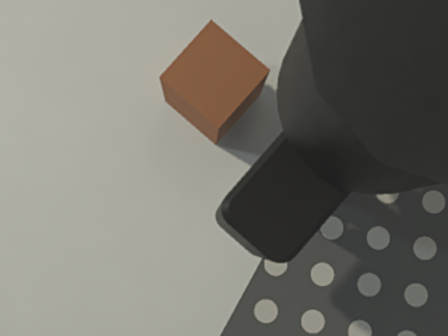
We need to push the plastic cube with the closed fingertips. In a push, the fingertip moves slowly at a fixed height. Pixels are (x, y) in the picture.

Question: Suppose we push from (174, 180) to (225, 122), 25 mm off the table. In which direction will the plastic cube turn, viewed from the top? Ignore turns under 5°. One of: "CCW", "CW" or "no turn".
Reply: CCW
